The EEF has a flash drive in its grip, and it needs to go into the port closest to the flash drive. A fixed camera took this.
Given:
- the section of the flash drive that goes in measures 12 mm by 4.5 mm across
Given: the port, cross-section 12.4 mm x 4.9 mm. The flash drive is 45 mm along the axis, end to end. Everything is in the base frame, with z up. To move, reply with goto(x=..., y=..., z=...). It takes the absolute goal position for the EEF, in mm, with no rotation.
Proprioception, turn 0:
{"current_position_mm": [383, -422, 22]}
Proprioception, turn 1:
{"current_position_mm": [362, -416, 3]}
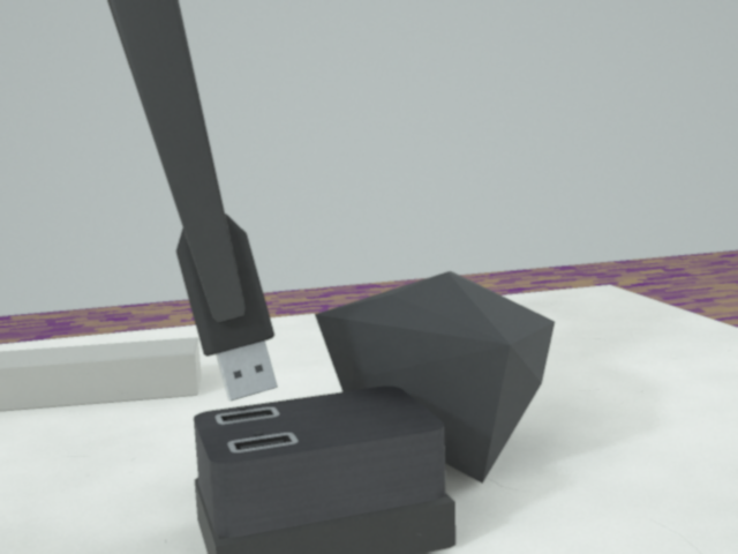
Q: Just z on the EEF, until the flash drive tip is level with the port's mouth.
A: goto(x=362, y=-416, z=-1)
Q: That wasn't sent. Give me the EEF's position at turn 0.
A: [383, -422, 22]
